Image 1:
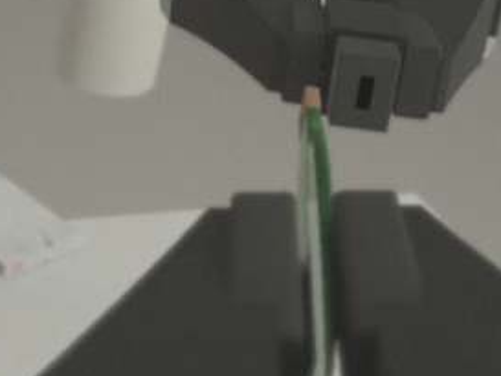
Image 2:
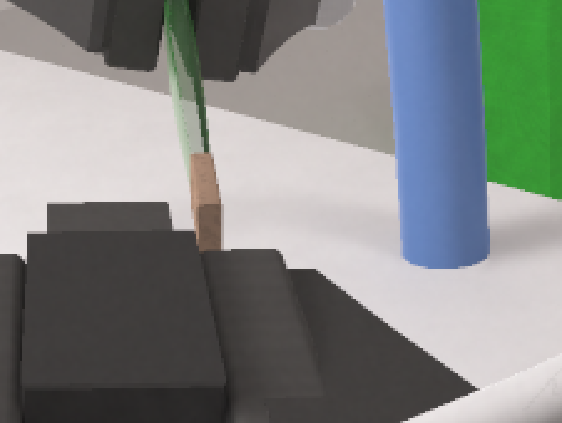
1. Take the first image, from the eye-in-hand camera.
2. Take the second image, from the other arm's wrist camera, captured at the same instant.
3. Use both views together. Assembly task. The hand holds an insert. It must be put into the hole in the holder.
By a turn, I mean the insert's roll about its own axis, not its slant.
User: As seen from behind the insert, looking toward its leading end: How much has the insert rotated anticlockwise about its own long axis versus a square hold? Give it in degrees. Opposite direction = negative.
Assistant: -12

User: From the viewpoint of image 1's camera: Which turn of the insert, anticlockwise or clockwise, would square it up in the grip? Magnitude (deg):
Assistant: 12° anticlockwise

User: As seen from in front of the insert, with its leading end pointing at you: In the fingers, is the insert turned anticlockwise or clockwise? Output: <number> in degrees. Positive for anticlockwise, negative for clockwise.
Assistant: 12

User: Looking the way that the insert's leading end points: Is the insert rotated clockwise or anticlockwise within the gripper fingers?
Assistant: clockwise
